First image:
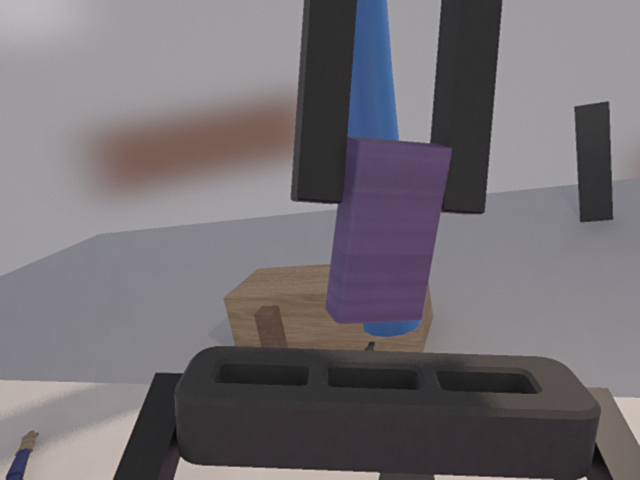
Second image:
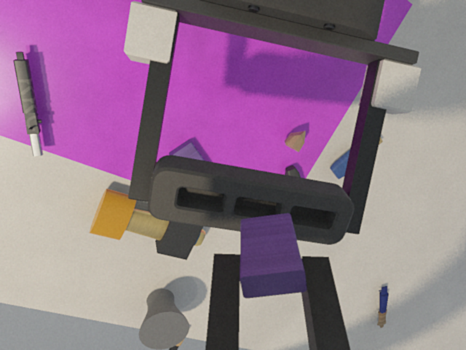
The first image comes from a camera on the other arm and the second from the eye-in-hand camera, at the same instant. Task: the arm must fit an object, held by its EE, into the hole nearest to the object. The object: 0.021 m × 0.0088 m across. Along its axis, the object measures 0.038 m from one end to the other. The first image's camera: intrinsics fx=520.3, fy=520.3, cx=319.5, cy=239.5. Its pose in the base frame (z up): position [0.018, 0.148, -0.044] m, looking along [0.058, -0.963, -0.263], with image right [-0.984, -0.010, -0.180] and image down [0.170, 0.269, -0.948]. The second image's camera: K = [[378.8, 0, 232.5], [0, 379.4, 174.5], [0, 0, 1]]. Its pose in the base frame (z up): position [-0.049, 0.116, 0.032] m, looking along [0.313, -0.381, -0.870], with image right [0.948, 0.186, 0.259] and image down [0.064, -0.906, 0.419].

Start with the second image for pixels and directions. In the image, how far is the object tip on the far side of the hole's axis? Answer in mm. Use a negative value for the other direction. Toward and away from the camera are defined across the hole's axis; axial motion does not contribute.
-1
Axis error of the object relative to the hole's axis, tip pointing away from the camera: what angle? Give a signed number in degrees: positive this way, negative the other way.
3
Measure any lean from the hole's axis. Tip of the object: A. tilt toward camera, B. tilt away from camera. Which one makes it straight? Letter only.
A
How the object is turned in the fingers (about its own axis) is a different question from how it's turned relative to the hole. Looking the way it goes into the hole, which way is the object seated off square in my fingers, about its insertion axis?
Counterclockwise
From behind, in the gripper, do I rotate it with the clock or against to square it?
with
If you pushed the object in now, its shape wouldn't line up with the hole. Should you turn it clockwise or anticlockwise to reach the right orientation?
Turn it clockwise.
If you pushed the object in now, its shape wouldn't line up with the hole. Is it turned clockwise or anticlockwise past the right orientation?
It's turned anticlockwise past it.
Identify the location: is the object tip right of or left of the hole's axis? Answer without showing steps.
Right
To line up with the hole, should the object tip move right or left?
Left
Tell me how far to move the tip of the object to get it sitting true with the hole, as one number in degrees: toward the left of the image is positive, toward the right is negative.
5°
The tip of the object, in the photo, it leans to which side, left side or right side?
right
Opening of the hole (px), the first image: (373, 375)
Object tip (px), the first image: (373, 313)
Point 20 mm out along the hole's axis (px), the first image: (377, 296)
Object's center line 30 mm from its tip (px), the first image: (393, 181)
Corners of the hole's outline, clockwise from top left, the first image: (327, 363), (416, 366), (423, 387), (326, 384)
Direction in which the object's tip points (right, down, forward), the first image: [-0.11, 0.96, 0.27]
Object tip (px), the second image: (266, 225)
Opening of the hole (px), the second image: (258, 210)
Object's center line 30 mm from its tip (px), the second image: (271, 269)
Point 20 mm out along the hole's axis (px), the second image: (264, 233)
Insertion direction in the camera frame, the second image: [-0.07, -0.40, 0.91]
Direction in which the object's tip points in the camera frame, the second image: [0.02, -0.38, 0.93]
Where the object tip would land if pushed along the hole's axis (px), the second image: (261, 206)
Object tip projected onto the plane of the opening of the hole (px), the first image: (370, 379)
